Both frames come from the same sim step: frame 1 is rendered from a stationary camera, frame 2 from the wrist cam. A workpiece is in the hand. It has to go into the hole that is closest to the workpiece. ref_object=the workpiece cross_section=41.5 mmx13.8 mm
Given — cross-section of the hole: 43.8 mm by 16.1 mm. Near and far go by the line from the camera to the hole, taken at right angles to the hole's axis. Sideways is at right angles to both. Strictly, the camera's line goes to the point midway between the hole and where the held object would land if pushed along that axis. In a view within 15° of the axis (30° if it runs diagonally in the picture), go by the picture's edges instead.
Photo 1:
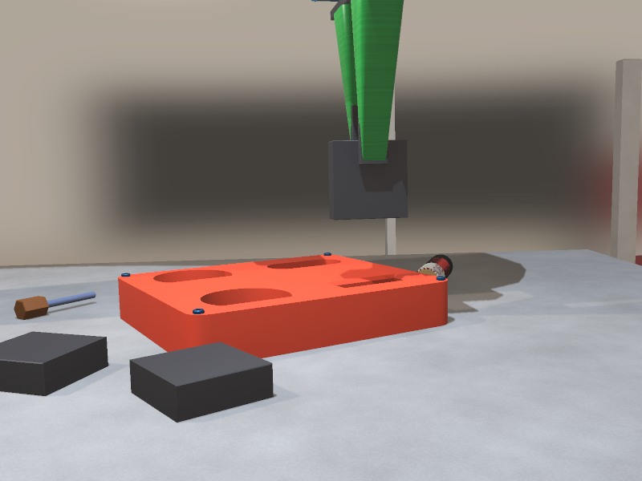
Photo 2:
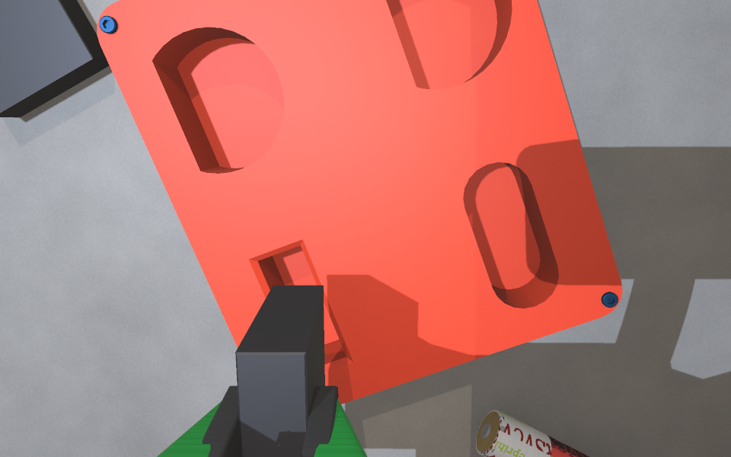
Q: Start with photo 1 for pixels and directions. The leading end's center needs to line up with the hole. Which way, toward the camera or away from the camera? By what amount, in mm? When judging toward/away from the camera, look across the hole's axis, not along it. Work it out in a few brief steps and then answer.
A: Photo 1: leading end at [368, 218], hole at [371, 280]
Photo 2: leading end at [300, 355], hole at [301, 311]
Let g be the gap along the axis, d the offset away from photo 1's camera, and s the offset to the right in photo 1
s ≈ -1.2 mm
In photo 1 it looks 34.8 mm out along the axis: 0.98 g + 0.18 d = 34.8
In photo 2 it looks 4.3 mm across the axis (right is positive): 0.99 d + 0.16 s = 4.3
Solving: g = 34.7 mm, d = 4.5 mm
Answer: Toward, 4.5 mm
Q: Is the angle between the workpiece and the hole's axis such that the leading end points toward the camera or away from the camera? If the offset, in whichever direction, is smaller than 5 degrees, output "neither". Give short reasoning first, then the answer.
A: If it were straight, the workpiece would be seen about 85° from end-on
It's seen about 87° from end-on
Its back end leans 87 - 85 = 2° away from the camera, so its leading end points toward the camera
Answer: neither
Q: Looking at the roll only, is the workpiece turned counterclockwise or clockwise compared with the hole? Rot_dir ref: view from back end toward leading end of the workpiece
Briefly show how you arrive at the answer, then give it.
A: Across its leading end, its midline runs from [331, 219] to [404, 216]
Matched to the hole, that would run from [336, 219] to [398, 216]
So it's rolled about 21° clockwise
Answer: Clockwise
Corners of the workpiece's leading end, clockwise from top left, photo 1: [329, 218], [400, 216], [407, 217], [334, 220]
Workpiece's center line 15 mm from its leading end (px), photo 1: [368, 191]
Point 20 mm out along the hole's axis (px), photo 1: [370, 244]
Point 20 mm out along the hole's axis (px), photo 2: [292, 334]
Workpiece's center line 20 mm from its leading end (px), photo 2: [290, 391]
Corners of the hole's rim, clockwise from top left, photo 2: [256, 262], [299, 246], [346, 359], [304, 373]
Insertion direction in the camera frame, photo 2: [0.03, -0.20, 0.98]
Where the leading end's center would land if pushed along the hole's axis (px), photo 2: [315, 311]
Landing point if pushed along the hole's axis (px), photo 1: [369, 279]
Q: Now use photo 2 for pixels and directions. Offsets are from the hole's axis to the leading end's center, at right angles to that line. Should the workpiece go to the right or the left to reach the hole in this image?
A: The left
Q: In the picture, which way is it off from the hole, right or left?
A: right
